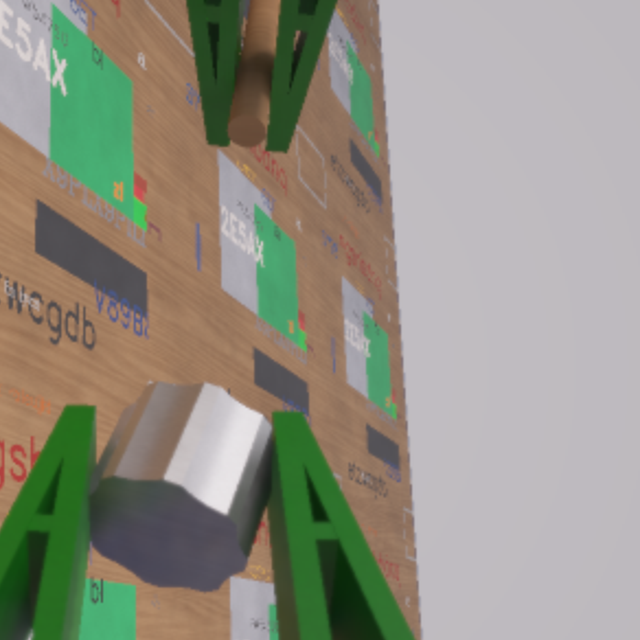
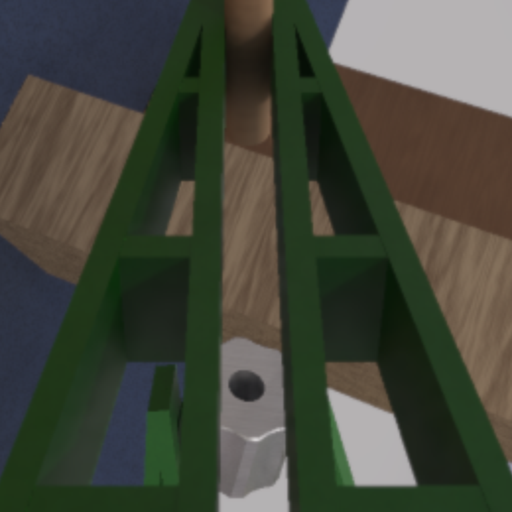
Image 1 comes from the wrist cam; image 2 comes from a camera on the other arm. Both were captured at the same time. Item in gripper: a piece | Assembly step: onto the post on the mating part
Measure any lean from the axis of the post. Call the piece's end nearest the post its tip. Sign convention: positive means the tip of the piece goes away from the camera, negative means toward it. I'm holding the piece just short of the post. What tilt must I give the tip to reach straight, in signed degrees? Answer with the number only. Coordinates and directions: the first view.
-2
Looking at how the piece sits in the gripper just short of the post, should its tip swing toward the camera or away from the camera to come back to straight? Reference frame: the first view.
Its tip should swing 2° toward the camera.
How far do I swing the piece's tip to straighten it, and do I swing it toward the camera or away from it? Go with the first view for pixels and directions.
2°, toward the camera
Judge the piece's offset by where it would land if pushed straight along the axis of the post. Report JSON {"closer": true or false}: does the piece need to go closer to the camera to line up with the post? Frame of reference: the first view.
{"closer": true}
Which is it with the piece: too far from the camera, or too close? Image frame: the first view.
Too far from the camera, 3 mm.
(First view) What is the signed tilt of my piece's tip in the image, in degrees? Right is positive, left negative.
10°
